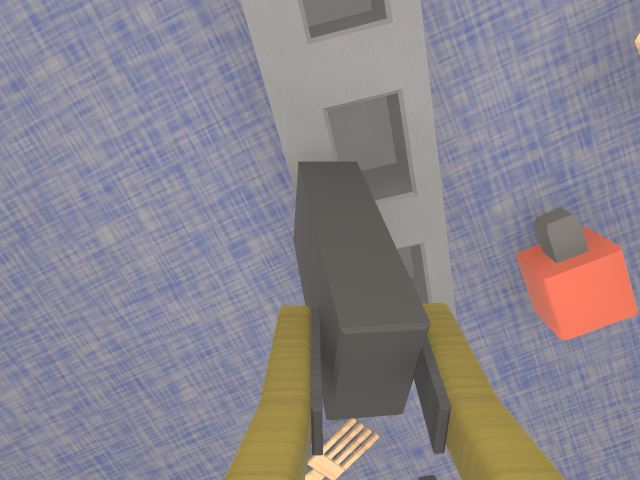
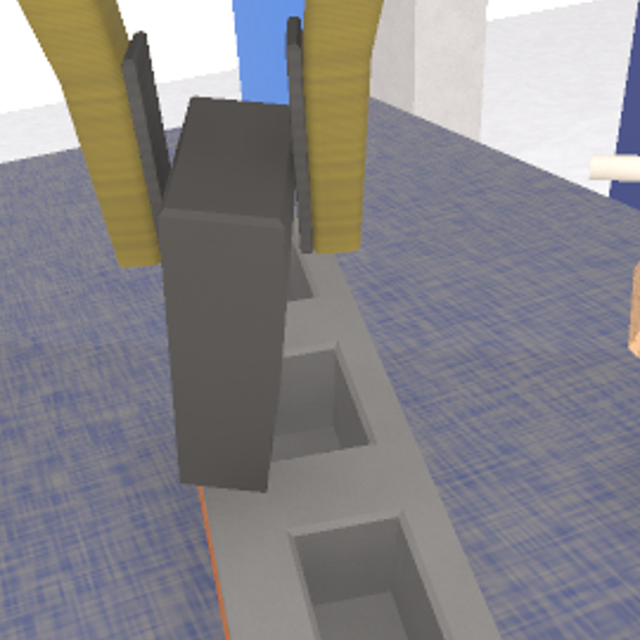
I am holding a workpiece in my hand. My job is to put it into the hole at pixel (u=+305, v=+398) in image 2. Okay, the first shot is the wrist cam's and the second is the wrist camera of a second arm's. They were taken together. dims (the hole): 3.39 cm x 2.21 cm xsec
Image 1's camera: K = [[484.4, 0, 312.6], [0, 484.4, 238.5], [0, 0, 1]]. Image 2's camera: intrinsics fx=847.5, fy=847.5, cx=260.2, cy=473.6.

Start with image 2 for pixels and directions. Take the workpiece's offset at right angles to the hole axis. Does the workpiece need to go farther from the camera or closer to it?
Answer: Farther from the camera, by 13 mm.
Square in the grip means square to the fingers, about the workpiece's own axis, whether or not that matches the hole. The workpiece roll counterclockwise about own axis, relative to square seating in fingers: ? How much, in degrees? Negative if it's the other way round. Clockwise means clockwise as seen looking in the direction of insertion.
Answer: -5
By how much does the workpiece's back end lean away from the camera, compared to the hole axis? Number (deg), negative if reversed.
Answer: -7
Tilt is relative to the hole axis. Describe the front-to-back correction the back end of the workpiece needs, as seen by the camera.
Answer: Leaning away from the camera
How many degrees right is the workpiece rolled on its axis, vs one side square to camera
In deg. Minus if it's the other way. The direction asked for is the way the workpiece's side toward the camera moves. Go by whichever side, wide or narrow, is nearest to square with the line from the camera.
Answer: -7
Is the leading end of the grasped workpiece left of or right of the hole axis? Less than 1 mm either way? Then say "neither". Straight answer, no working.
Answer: left
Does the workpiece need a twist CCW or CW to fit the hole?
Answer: It needs a 17° twist CCW.
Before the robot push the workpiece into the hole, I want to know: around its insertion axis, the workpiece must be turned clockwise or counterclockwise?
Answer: Counterclockwise
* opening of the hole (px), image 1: (372, 154)
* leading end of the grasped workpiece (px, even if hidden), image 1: (323, 201)
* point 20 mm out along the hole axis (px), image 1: (382, 178)
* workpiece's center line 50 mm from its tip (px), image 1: (355, 308)
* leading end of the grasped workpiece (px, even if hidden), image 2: (232, 434)
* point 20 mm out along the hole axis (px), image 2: (303, 330)
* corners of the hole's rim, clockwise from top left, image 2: (246, 359), (333, 344), (370, 440), (273, 457)
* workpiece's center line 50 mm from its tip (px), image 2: (233, 259)
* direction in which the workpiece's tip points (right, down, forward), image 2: [-0.03, 0.57, 0.82]
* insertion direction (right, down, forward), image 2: [0.06, 0.66, 0.75]
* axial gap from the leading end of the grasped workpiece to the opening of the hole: 3 mm
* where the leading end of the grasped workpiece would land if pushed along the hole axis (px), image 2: (233, 444)
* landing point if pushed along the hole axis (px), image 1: (322, 197)
